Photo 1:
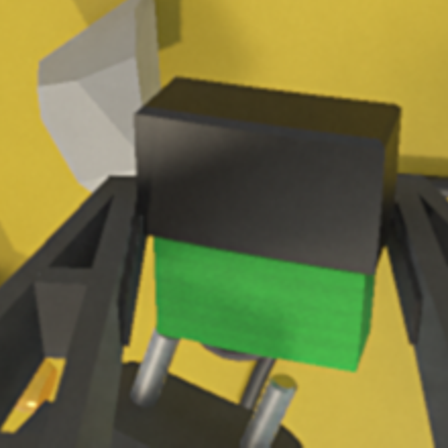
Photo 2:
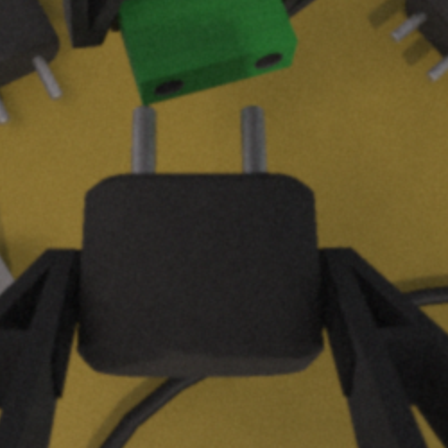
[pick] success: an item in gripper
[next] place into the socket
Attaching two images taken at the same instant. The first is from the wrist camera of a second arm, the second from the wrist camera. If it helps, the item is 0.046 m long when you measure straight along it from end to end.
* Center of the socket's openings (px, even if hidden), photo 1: (264, 333)
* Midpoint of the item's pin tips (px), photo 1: (226, 355)
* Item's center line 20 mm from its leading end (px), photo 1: (190, 441)
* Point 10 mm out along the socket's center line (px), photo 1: (262, 385)
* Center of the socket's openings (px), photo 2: (219, 74)
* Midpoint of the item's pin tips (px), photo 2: (198, 109)
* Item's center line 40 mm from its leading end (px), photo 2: (200, 333)
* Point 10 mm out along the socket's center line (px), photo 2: (236, 123)
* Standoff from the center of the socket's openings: 5.6 mm
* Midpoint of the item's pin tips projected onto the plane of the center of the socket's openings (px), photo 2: (189, 82)
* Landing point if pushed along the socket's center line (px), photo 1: (226, 326)

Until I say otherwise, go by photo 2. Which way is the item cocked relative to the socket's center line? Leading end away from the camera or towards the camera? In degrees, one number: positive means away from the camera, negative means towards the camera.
7

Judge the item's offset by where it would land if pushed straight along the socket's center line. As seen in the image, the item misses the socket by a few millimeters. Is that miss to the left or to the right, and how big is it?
To the left, 5.6 mm

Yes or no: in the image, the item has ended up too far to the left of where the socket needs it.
Yes

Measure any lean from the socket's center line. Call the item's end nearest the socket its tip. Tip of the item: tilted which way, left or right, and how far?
16° to the right

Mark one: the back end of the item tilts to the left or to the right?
left

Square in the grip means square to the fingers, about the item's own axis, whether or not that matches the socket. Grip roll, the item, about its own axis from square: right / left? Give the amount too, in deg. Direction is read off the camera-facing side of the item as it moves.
0°
